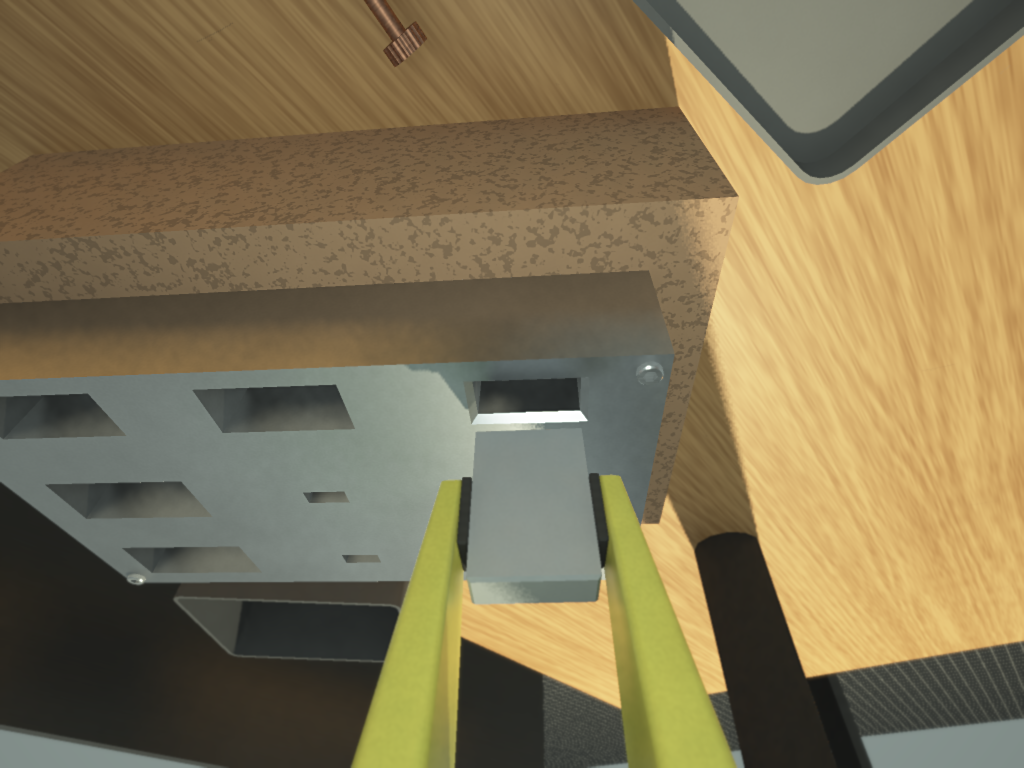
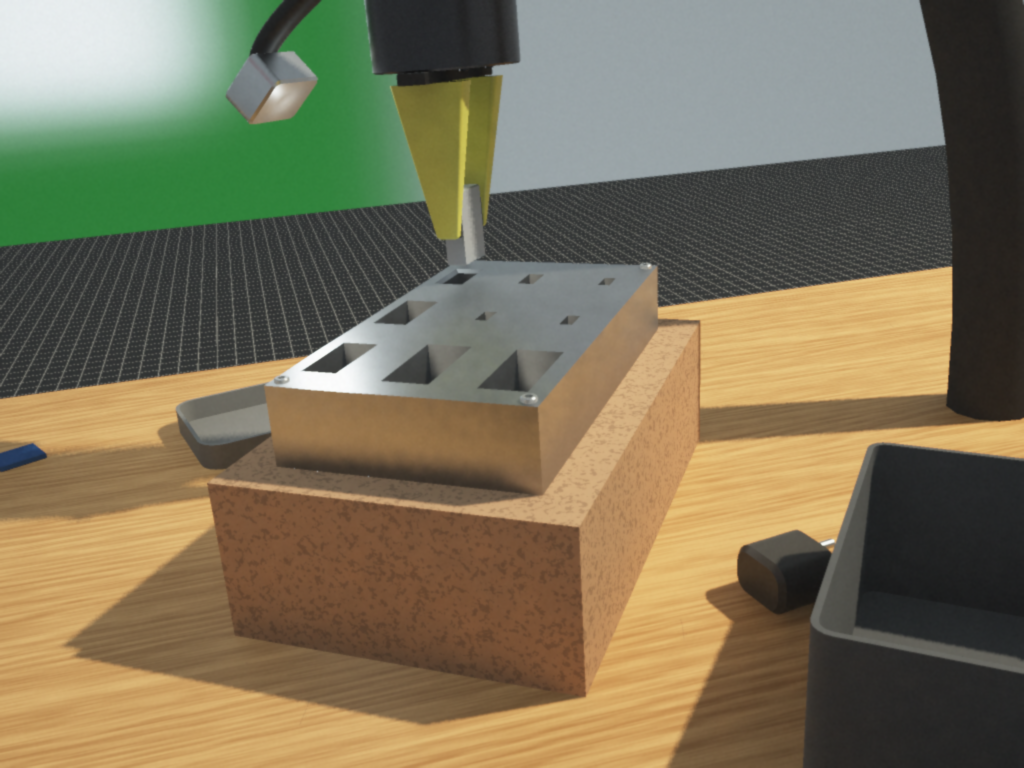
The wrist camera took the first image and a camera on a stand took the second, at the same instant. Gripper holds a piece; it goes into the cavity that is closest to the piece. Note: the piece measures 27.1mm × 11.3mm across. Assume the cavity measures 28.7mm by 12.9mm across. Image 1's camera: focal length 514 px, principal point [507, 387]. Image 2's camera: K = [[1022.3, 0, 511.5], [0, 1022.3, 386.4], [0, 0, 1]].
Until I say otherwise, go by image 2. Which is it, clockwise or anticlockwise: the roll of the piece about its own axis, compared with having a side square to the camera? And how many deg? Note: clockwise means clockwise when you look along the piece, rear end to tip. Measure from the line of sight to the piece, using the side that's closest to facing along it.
clockwise, 25°

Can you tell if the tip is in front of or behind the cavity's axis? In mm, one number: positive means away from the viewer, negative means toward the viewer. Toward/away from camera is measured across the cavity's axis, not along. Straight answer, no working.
-2.2

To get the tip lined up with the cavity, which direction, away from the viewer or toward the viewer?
away

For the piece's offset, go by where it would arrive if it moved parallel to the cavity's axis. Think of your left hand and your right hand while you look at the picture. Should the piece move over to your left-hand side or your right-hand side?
It should move over to the left-hand side.

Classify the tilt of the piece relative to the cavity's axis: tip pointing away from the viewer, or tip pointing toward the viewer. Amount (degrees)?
toward, 2°
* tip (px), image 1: [528, 442]
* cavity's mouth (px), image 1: [527, 401]
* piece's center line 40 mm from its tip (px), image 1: [534, 587]
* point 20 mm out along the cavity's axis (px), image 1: [527, 461]
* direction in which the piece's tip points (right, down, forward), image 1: [0.00, -0.68, 0.74]
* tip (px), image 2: [467, 260]
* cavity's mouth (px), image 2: [459, 276]
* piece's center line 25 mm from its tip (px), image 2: [462, 216]
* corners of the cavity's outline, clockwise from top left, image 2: [438, 282], [458, 269], [478, 270], [459, 283]
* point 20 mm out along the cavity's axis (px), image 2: [456, 242]
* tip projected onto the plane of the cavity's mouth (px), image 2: [468, 276]
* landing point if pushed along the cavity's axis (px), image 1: [528, 416]
